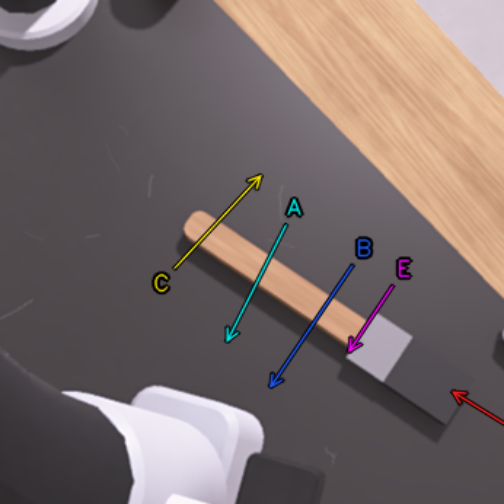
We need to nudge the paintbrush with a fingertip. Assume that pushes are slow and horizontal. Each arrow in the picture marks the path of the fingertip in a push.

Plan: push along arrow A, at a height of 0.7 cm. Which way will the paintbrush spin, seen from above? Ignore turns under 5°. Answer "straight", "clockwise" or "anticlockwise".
anticlockwise
